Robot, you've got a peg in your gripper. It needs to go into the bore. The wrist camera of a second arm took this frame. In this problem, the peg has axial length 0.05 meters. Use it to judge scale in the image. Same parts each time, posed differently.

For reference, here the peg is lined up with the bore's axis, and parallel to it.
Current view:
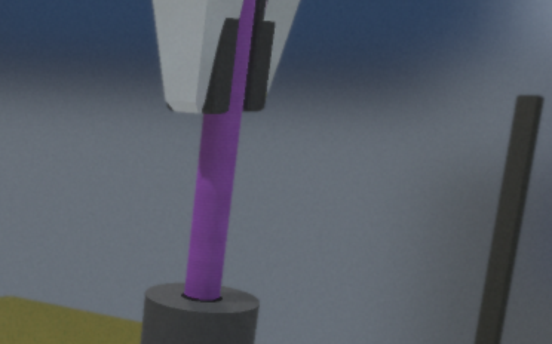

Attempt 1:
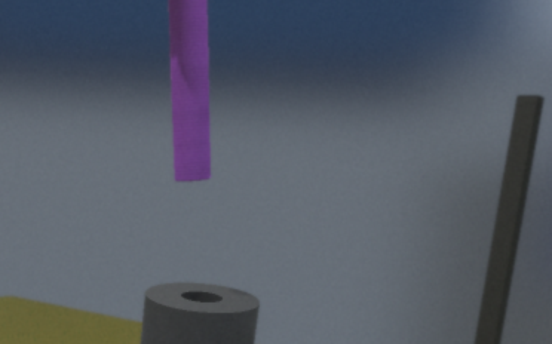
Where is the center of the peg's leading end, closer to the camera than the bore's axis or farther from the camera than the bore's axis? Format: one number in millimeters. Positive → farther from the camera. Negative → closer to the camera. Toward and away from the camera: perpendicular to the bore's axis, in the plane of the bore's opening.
2
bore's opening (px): (201, 296)

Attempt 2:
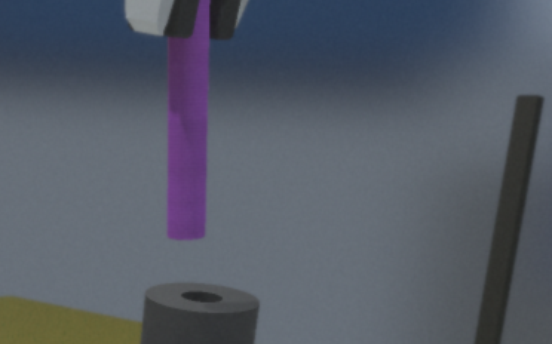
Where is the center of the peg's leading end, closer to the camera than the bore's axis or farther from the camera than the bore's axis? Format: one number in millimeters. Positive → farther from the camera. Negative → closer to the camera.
-7
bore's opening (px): (201, 296)
